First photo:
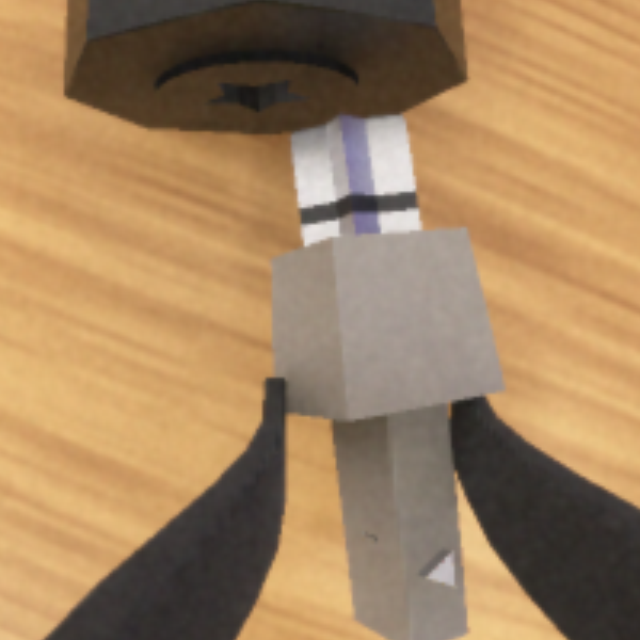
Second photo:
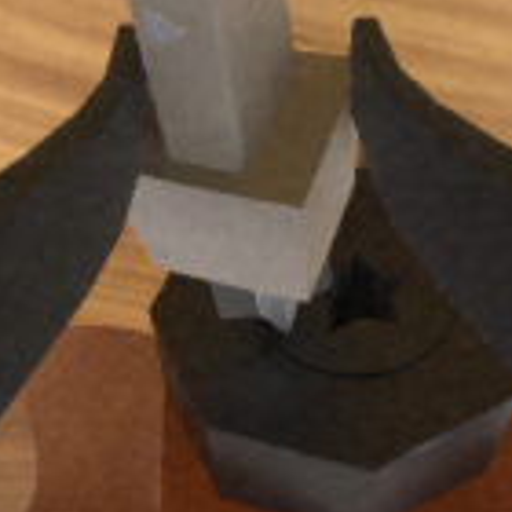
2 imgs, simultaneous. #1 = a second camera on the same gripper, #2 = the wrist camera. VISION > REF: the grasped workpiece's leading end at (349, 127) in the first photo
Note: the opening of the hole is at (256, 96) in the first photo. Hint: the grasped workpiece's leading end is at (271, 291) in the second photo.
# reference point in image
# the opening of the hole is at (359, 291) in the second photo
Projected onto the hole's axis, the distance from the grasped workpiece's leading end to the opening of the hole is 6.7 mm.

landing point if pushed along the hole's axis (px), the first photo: (347, 88)
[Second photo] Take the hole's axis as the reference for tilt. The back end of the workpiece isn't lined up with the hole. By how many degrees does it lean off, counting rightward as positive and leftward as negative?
-5°
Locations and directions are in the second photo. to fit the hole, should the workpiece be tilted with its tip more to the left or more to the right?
left
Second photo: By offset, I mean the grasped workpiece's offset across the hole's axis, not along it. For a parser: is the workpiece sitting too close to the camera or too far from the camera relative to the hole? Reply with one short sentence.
It is too close to the camera.
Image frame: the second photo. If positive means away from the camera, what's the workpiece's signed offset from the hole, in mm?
-4.3 mm
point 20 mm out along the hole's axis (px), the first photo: (260, 212)
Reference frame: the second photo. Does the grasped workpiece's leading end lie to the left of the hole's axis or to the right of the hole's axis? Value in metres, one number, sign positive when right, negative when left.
-0.0146
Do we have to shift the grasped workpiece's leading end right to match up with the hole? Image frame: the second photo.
yes
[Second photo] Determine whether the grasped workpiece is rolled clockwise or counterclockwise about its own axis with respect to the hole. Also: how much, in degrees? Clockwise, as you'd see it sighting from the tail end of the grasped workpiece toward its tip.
22° clockwise
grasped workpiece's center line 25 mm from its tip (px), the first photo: (369, 278)
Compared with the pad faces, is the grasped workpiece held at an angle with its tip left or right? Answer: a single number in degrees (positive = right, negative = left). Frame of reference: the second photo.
7
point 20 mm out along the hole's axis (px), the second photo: (364, 226)
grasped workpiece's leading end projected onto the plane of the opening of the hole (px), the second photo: (272, 311)
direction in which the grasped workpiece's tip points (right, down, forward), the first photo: [-0.12, -0.99, 0.01]
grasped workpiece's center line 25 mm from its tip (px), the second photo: (253, 203)
